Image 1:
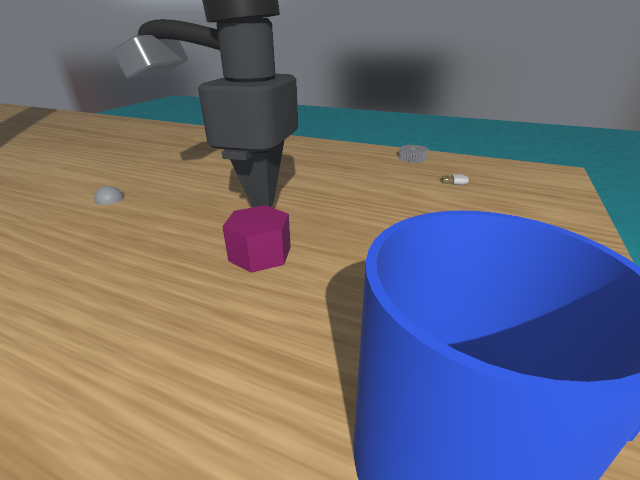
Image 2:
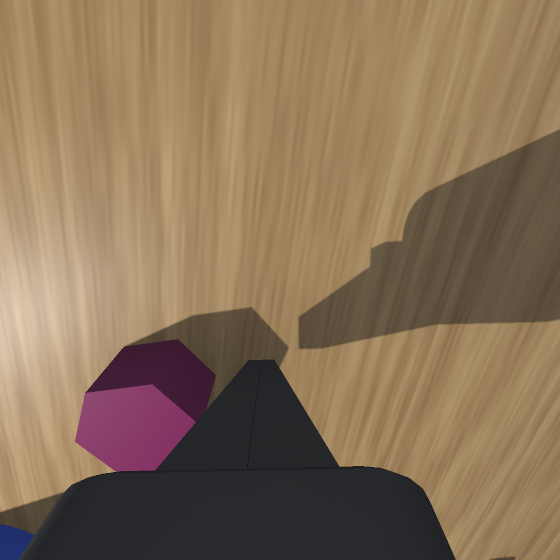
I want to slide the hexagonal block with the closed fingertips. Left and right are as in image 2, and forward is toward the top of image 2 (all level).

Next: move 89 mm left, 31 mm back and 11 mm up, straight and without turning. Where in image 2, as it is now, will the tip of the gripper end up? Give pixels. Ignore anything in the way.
(60, 450)

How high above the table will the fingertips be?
30 mm

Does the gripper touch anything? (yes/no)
yes
